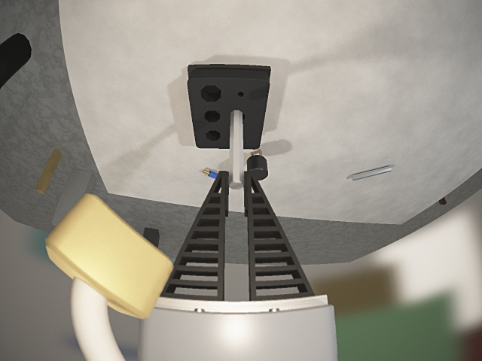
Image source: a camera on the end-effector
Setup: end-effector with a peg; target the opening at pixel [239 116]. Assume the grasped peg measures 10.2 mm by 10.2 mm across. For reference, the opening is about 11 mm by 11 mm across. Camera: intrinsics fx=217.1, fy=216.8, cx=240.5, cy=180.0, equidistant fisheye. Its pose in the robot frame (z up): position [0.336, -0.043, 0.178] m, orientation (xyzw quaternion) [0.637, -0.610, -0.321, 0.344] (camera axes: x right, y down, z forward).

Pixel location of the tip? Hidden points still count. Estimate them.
[236, 114]
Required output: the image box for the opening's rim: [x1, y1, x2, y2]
[233, 112, 245, 121]
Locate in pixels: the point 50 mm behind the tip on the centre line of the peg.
[236, 157]
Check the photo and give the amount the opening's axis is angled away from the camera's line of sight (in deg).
39°
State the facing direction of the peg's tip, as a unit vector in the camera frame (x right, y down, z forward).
[-0.01, -0.83, 0.56]
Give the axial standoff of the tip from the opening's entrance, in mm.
18.1 mm
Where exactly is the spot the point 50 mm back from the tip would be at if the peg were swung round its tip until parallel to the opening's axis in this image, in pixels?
[236, 157]
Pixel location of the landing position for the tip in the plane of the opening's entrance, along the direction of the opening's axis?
[236, 102]
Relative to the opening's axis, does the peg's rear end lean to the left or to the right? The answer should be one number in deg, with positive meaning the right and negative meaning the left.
0
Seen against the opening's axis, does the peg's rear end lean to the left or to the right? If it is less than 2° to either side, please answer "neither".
neither
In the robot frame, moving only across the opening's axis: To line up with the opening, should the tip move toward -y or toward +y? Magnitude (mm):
-y, 3.4 mm
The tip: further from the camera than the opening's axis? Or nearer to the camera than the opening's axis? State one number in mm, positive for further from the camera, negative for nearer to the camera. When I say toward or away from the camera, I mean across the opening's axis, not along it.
-17.9
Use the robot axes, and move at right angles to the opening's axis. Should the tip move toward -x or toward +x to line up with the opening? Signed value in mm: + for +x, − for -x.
-17.8
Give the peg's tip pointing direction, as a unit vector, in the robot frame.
[0.00, 0.00, -1.00]
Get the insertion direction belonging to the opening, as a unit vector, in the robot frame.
[0.00, 0.00, -1.00]
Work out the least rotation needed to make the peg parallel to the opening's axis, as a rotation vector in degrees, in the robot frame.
[0, 0, 0]
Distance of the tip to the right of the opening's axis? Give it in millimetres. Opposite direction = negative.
-2.7
